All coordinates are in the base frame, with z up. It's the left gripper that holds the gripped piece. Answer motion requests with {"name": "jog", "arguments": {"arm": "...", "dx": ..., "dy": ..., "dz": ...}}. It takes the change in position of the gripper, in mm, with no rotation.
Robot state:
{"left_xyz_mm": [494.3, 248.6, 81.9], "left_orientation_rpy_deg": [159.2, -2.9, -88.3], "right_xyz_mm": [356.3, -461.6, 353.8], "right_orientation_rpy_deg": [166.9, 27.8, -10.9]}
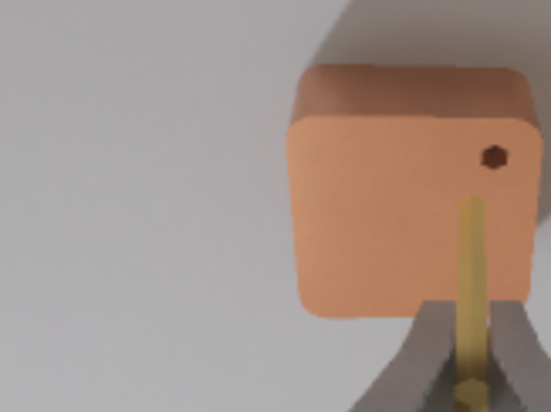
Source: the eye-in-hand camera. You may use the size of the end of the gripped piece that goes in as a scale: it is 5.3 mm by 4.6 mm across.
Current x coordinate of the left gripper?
494.3 mm
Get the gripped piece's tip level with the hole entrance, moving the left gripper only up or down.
{"name": "jog", "arguments": {"arm": "left", "dx": 0.0, "dy": 0.0, "dz": -19.6}}
